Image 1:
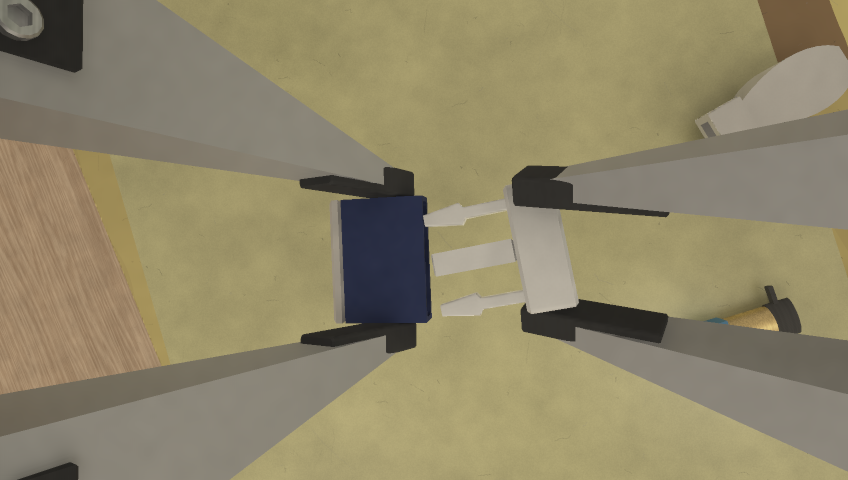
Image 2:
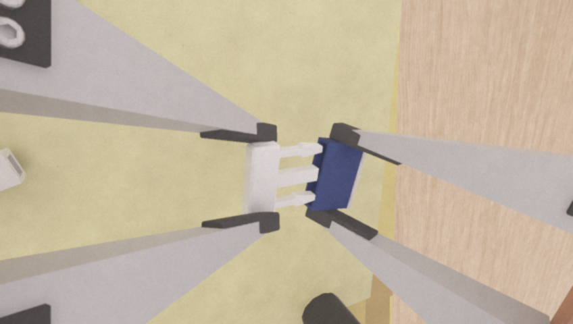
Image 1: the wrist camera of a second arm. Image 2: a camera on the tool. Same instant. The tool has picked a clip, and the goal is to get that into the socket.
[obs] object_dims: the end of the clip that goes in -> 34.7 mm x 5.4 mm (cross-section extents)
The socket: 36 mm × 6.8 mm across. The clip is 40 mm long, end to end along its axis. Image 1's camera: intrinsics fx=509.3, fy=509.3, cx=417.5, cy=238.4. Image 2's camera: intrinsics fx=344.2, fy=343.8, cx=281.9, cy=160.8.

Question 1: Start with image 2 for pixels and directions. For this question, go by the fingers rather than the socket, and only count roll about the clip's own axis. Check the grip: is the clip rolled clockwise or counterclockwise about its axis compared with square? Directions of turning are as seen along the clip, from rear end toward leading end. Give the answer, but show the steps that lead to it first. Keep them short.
Across its leading end, its midline runs from (311, 198) to (319, 144)
Square in the fingers, that would run from (319, 201) to (311, 142)
So it's rolled about 25° clockwise
Final answer: Clockwise

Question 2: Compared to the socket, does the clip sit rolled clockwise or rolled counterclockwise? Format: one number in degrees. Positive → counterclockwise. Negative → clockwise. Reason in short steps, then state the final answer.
Across its leading end, its midline runs from (311, 198) to (319, 144)
Matched to the socket, that would run from (312, 198) to (318, 144)
So it's rolled about 2° clockwise
Final answer: -2

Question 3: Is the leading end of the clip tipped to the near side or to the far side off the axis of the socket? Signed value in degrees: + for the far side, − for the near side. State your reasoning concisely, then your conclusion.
Leading end at (315, 172)
30 mm back along its center line: (265, 180)
If it were straight, that would be at (266, 171)
The difference has a component of 1.7 px to the far side
At about 1.07 px/mm, that's 1.7 / 1.07 = 1.6 mm
Its rear end leans asin(1.6 / 30) = 3° that way, so its leading end points to the near side
Final answer: -3

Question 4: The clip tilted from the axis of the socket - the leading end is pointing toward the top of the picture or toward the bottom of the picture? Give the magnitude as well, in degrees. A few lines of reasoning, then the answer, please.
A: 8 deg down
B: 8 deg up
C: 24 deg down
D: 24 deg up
Leading end at (315, 172)
30 mm back along its center line: (265, 180)
If it were straight, that would be at (266, 171)
The difference has a component of 9.1 px toward the bottom of the picture
At about 2.09 px/mm, that's 9.1 / 2.09 = 4.4 mm
Its rear end leans asin(4.4 / 30) = 8° that way, so its leading end points toward the top of the picture
Final answer: B

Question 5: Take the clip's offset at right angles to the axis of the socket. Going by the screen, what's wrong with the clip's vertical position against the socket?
It's high

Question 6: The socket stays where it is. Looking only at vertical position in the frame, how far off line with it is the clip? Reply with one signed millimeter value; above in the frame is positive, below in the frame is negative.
+1.0 mm

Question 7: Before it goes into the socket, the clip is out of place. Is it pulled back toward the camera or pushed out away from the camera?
Pulled back

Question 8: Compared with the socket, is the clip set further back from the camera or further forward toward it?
Further forward

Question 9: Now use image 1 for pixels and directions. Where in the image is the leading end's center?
(434, 265)

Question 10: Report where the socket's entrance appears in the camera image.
(426, 258)

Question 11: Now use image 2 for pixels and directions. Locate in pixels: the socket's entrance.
(315, 174)

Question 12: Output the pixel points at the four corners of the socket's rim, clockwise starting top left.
(319, 140), (327, 144), (310, 207), (303, 201)

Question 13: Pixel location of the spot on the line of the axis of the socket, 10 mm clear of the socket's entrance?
(300, 174)

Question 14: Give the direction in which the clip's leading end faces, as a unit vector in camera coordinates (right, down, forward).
[0.85, -0.12, 0.51]

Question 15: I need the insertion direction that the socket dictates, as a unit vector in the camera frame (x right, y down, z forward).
[0.83, 0.03, 0.55]

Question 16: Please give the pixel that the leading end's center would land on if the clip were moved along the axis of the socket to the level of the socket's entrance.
(319, 172)

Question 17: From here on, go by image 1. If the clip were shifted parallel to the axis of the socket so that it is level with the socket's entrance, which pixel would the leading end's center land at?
(425, 265)
